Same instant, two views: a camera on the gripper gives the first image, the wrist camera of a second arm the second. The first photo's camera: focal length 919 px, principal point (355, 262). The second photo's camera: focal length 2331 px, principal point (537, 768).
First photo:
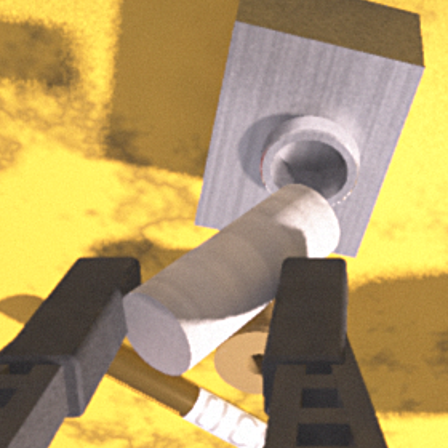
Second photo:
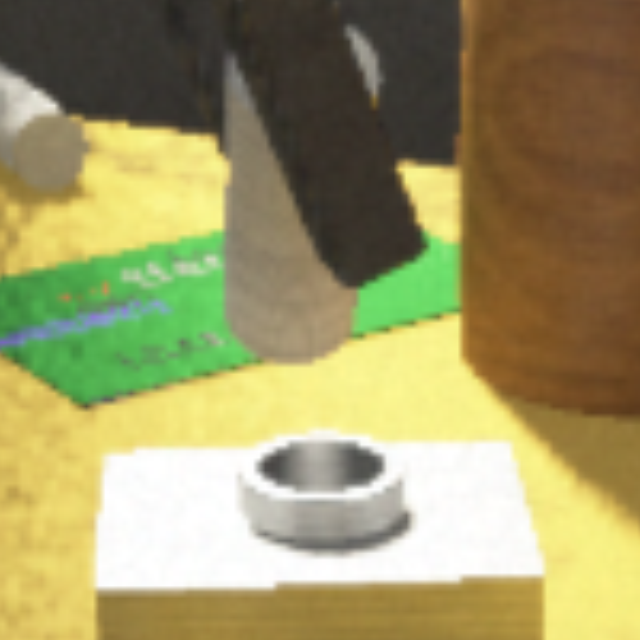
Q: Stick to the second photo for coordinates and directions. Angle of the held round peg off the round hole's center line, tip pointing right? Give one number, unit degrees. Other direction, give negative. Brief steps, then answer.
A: Tip at (290, 310)
10 mm back along its center line: (293, 253)
If it were straight, that would be at (287, 220)
The difference has a component of 5.4 px right
At about 9.61 px/mm, that's 5.4 / 9.61 = 0.6 mm
Its rear end leans asin(0.6 / 10) = 3° that way, so its tip points left
=> -3

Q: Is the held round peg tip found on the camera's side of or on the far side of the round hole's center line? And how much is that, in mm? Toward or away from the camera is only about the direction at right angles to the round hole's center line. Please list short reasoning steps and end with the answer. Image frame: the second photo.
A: The second photo: tip at (290, 310), round hole at (321, 465)
The first photo: tip at (305, 220), round hole at (309, 171)
Let g be the gap along the axis, d the offset away from the second photo's camera, and s the offset to the right in the second photo
s ≈ -3.0 mm
In the second photo it looks 16.6 mm out along the axis: 0.91 g + 0.41 d = 16.6
In the first photo it looks -0.2 mm across the axis (right is positive): 0.98 d - 0.21 s = -0.2
Solving: g = 18.6 mm, d = -0.8 mm
=> 0.8 mm to the camera's side

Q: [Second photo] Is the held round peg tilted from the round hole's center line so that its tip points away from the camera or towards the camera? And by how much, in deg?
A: 34° away
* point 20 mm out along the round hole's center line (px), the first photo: (305, 239)
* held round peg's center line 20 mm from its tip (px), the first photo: (232, 276)
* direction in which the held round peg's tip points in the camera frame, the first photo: [0.55, -0.47, 0.69]
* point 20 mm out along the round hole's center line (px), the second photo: (317, 295)
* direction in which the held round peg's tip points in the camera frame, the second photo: [-0.13, 0.42, 0.90]
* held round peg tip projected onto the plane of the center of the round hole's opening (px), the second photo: (295, 469)
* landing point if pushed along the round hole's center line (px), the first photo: (309, 158)
